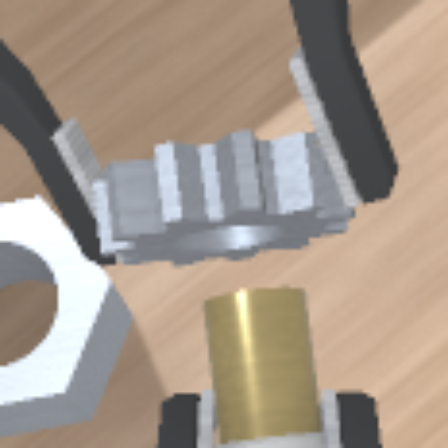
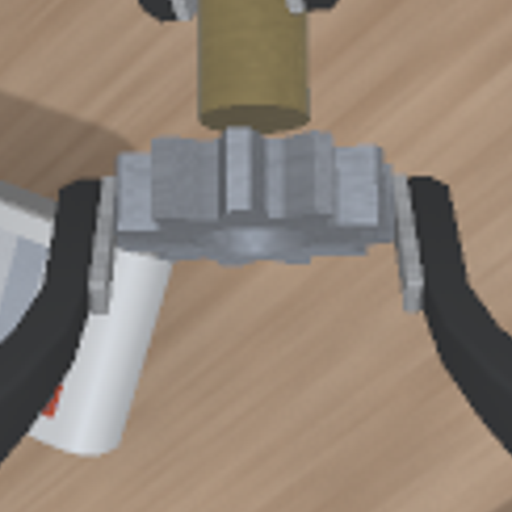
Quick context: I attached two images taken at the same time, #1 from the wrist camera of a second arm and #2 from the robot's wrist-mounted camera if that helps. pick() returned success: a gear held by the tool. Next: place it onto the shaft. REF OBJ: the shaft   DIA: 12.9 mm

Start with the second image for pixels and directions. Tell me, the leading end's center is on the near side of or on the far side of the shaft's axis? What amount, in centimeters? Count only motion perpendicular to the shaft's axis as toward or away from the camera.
0.50 cm to the near side
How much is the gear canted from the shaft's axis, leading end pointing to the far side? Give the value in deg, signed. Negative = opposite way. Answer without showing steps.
1
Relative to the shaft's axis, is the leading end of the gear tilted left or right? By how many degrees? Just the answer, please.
0°
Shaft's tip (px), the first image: (254, 298)
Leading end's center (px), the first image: (228, 239)
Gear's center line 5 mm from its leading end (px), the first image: (223, 197)
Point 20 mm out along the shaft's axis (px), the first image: (235, 139)
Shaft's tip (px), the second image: (254, 120)
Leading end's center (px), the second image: (253, 166)
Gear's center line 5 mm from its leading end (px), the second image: (253, 210)
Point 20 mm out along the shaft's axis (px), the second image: (255, 292)
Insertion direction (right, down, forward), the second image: [-0.01, -0.98, 0.19]
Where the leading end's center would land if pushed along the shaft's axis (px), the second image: (253, 108)
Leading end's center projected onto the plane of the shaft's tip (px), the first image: (235, 294)
